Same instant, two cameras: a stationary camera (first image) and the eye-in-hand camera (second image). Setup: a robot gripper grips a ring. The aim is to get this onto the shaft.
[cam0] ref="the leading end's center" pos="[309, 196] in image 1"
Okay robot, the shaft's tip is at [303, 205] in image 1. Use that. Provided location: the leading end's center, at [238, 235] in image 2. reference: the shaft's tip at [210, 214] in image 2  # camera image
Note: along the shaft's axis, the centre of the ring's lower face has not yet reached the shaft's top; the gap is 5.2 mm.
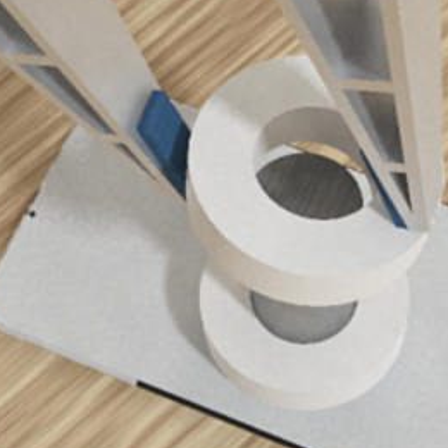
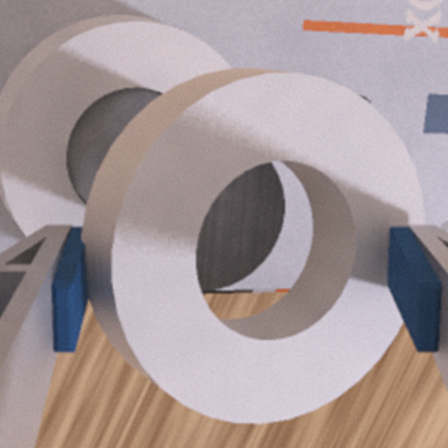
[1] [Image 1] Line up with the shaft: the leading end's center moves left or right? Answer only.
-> Left
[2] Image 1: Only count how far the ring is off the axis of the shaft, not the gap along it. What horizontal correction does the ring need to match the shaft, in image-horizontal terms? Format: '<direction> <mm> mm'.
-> left 0.9 mm
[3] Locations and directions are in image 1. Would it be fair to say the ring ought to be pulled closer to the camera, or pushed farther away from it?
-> pushed
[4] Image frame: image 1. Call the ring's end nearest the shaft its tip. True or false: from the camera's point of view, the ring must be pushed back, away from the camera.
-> True
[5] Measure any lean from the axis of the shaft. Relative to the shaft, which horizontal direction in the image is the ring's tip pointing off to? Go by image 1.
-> Left
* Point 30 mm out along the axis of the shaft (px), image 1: [302, 88]
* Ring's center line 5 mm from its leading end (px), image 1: [314, 177]
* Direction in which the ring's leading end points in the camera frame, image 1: [-0.14, 0.36, 0.92]
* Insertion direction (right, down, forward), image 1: [-0.01, 0.33, 0.95]
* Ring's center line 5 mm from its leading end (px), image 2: [260, 244]
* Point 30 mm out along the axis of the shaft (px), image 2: [326, 302]
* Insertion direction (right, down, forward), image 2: [-0.32, -0.23, 0.92]
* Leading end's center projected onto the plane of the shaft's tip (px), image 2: [221, 222]
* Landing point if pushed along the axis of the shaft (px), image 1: [309, 213]
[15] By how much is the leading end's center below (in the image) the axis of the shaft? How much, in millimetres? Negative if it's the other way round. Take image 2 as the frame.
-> 1.1
